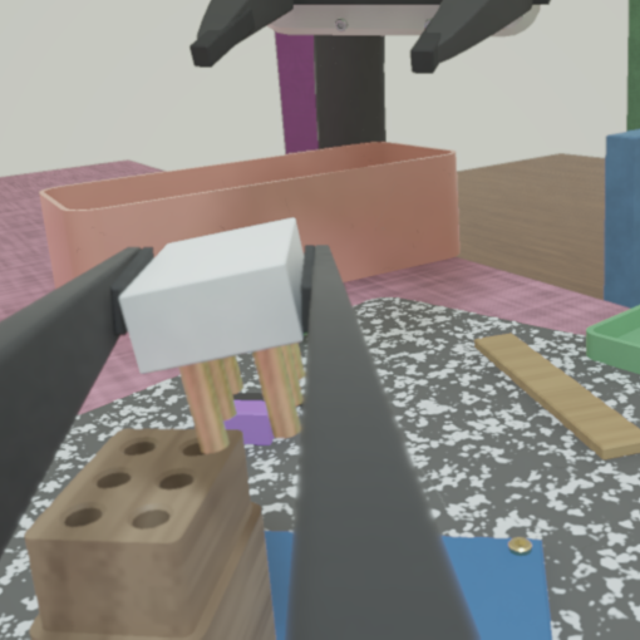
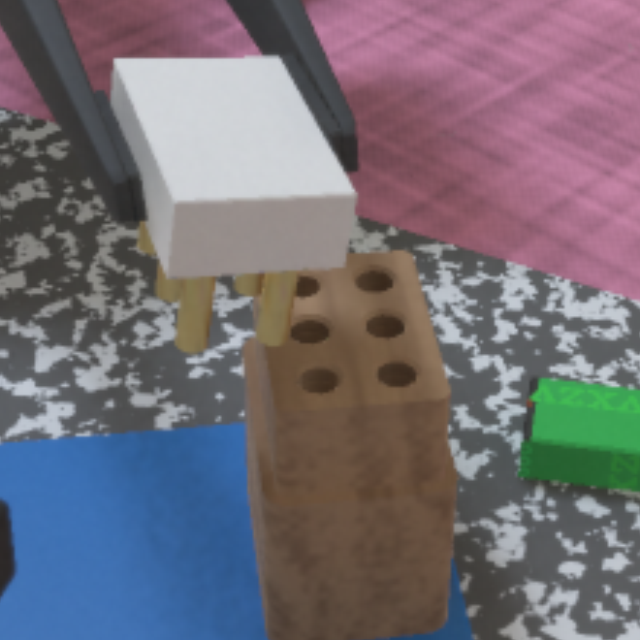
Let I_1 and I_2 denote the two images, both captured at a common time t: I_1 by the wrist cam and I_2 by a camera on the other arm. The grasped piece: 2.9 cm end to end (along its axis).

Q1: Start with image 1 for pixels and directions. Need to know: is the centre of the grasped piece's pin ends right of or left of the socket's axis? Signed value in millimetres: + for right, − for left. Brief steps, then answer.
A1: Leading end at [257, 409], socket at [144, 478]
Gap along the axis ≈ 11.8 mm
Pushed straight in, it lands at [263, 469]
Its miss has a component of 119.4 px right
Scale that way ≈ 5.67 px/mm
Offset = 119.4 / 5.67 = 21.1 mm
So: +21.1
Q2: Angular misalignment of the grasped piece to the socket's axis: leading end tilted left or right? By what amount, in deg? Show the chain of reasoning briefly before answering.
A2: Leading end at [257, 409]
20 mm back along its center line: [230, 302]
If it were straight, that would be at [245, 301]
The difference has a component of 14.5 px left
At about 5.9 px/mm, that's 14.5 / 5.9 = 2.5 mm
Its back end leans asin(2.5 / 20) = 7° that way, so its leading end points right
So: right, 7°
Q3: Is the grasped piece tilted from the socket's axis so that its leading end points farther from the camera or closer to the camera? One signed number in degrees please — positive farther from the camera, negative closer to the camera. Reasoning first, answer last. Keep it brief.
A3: Leading end at [257, 409]
20 mm back along its center line: [230, 302]
If it were straight, that would be at [245, 301]
The difference has a component of 1.9 px farther from the camera
At about 1.76 px/mm, that's 1.9 / 1.76 = 1.1 mm
Its back end leans asin(1.1 / 20) = 3° that way, so its leading end points closer to the camera
So: -3
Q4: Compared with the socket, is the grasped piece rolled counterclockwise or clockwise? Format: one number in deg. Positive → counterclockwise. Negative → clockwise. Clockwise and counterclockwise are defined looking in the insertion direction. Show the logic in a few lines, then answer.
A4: Across its leading end, its midline runs from [215, 417] to [299, 400]
Matched to the socket, that would run from [216, 414] to [298, 404]
So it's rolled about 10° counterclockwise
So: +10
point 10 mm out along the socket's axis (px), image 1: [136, 427]
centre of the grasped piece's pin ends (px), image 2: [211, 289]
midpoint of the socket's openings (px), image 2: [347, 325]
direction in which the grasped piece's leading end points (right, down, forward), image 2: [-0.21, 0.78, 0.59]
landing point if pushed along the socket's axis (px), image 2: [213, 350]
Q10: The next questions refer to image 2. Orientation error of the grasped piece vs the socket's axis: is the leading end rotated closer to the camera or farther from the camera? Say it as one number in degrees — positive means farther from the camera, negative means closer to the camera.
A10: 0
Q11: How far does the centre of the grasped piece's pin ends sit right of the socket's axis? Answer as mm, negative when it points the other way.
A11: -20.8
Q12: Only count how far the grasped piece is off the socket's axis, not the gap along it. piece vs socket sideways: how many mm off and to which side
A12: 20.8 mm, left
